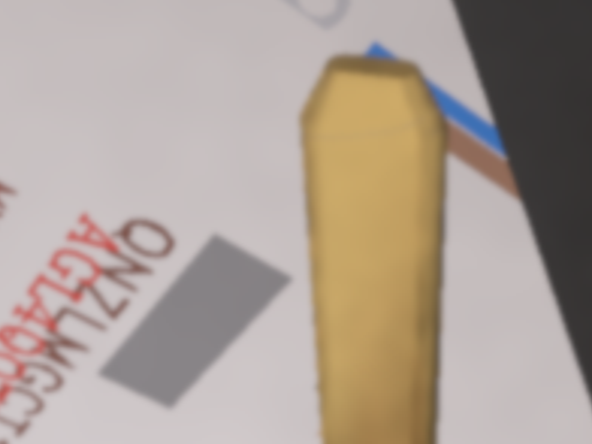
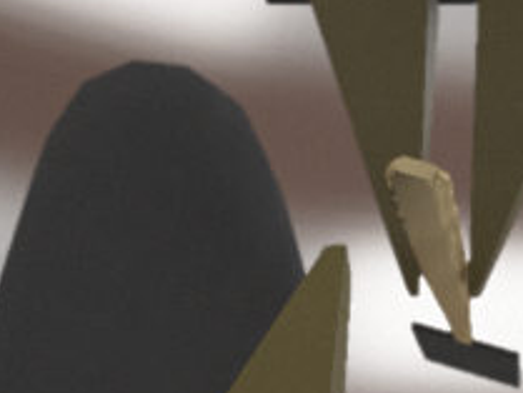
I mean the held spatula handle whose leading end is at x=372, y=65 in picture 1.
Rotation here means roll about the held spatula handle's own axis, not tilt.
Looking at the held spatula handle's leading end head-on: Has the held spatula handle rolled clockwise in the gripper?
Yes
